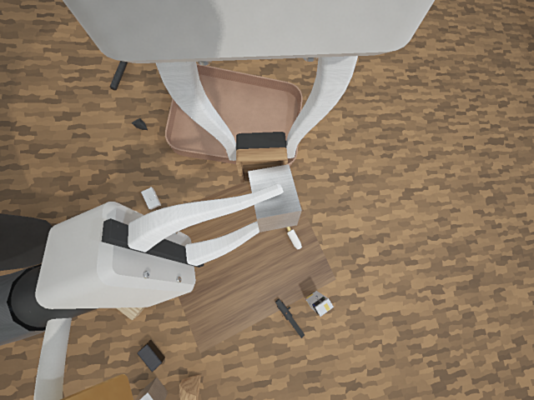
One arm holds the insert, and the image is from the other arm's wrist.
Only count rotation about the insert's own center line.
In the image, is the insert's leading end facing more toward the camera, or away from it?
Away
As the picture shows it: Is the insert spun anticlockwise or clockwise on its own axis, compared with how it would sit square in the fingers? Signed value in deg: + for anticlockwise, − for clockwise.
-14
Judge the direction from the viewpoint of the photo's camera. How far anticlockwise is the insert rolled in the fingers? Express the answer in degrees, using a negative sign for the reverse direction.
-14
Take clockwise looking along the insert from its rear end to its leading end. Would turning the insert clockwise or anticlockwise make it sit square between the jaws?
Anticlockwise
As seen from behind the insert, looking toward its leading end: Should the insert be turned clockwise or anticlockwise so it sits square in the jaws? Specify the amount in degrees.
Anticlockwise, 14°
